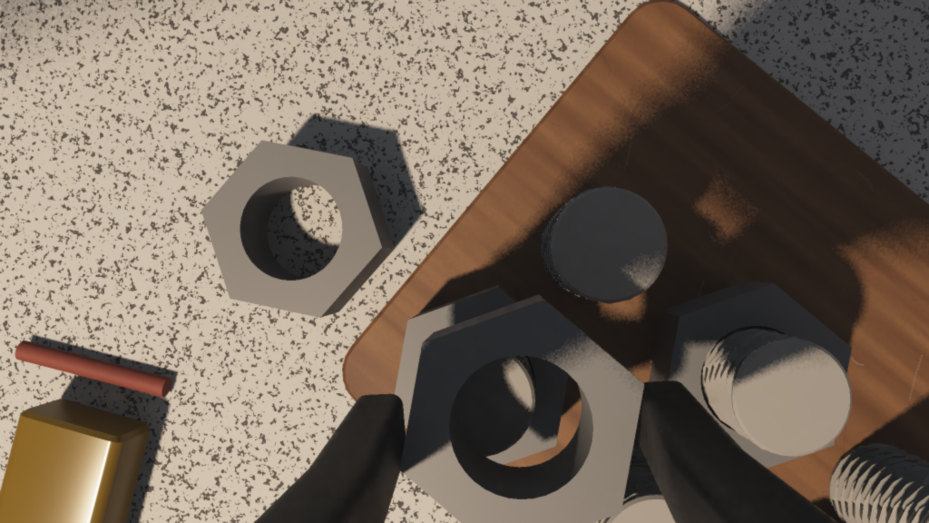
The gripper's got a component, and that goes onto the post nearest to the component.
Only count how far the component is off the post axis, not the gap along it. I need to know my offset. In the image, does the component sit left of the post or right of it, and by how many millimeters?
Right of it, 8 mm

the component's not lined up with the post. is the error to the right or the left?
to the right

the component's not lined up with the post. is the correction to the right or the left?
to the left
